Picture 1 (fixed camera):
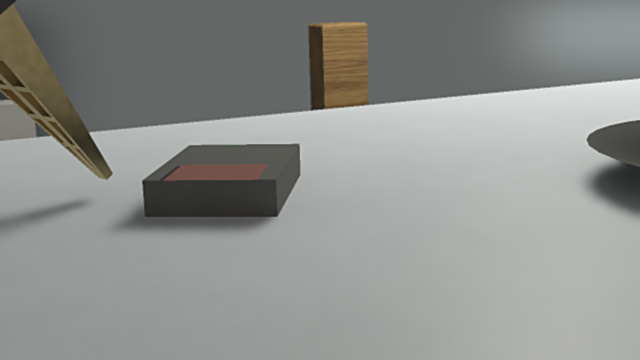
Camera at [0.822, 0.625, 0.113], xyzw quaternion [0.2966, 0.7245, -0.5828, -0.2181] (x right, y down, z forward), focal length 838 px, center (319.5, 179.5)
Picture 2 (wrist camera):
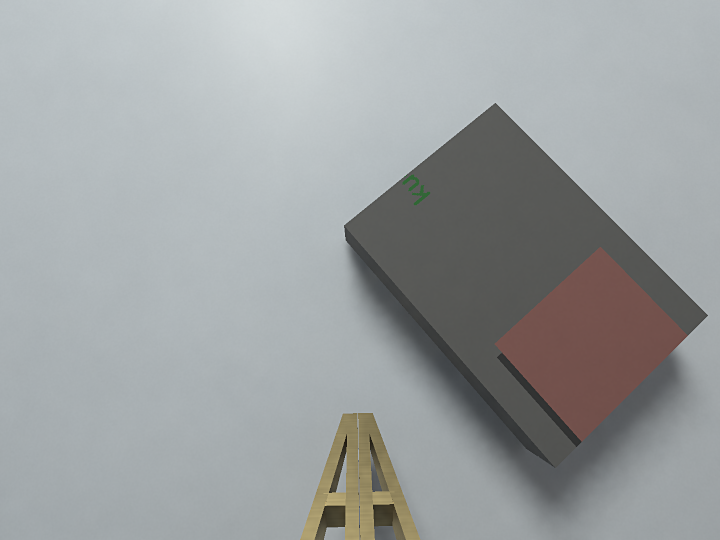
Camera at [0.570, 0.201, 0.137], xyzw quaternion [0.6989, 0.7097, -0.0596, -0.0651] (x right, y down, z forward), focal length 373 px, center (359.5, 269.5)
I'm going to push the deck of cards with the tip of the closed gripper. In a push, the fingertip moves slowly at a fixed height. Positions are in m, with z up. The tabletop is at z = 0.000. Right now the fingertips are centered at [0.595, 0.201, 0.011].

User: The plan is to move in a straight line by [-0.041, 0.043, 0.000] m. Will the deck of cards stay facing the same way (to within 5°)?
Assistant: Yes
